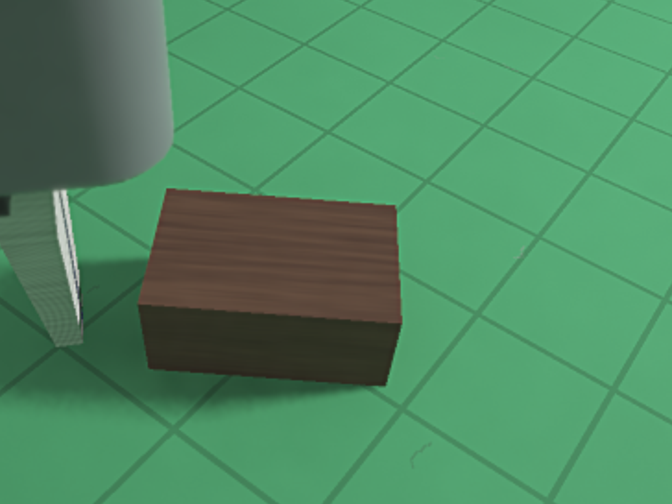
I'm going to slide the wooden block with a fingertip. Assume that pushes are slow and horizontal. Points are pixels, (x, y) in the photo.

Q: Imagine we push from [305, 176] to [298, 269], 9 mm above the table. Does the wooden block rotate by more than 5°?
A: Yes
